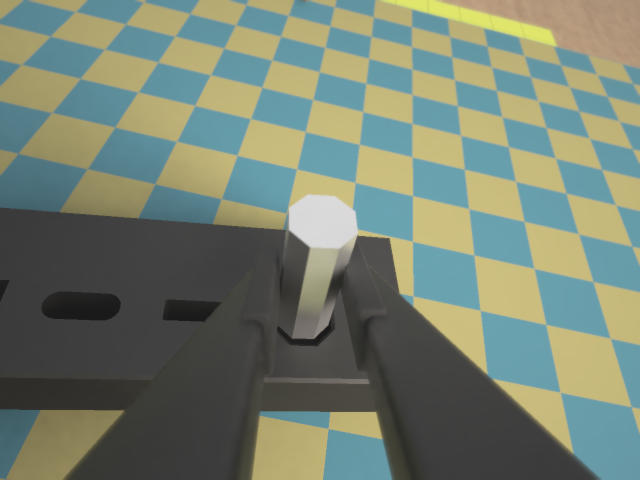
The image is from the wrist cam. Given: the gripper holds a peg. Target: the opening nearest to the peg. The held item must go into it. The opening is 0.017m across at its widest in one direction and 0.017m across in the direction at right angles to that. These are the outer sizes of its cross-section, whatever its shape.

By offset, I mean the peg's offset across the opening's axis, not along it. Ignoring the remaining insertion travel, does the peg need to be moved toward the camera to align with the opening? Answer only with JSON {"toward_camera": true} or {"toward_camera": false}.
{"toward_camera": false}
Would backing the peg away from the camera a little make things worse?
No
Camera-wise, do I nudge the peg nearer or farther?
farther
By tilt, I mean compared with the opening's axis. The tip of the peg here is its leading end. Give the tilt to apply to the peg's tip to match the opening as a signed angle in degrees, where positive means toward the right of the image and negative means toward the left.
-3°
